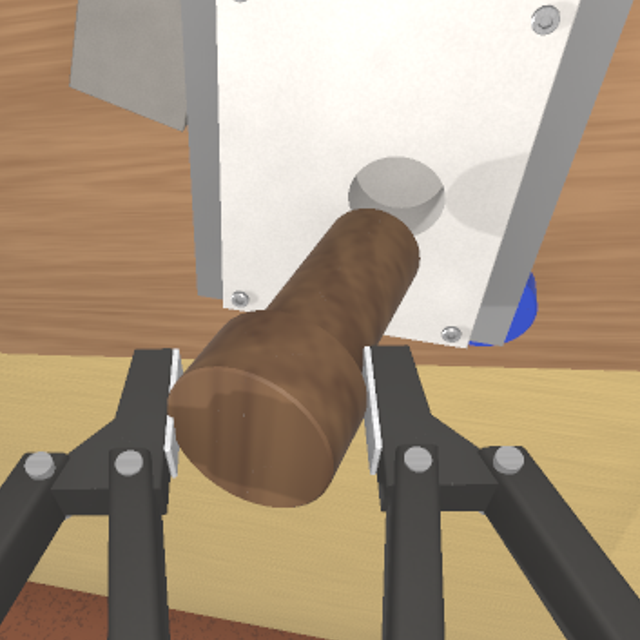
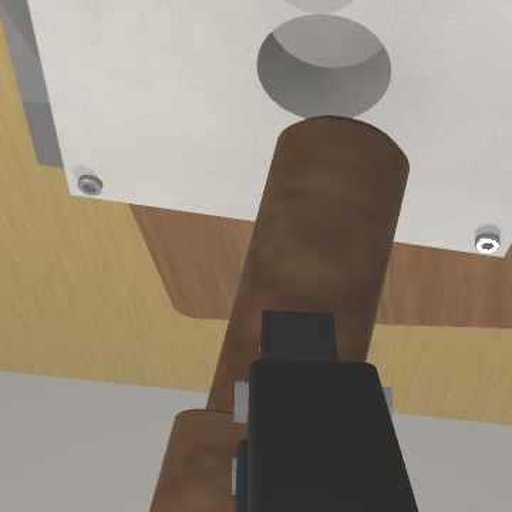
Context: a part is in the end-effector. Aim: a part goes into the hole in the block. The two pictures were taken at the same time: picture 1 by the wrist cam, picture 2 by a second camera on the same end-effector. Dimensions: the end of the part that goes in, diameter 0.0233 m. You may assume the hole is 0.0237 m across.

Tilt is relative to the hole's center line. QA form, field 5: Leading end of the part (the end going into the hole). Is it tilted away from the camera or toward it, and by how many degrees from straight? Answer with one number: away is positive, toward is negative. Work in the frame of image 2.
-13°

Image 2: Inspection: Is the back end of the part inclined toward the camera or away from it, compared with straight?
The back end is inclined 13° away from the camera.

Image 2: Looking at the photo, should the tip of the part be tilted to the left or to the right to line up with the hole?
To the left.

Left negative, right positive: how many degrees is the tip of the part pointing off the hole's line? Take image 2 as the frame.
7°

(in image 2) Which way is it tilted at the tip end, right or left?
right

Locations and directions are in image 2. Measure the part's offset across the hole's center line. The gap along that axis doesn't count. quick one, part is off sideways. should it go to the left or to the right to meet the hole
to the left

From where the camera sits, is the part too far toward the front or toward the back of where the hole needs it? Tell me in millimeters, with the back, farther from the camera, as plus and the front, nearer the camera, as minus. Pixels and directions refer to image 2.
+3.3 mm

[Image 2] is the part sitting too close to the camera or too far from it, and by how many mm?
too far from the camera, 3.3 mm
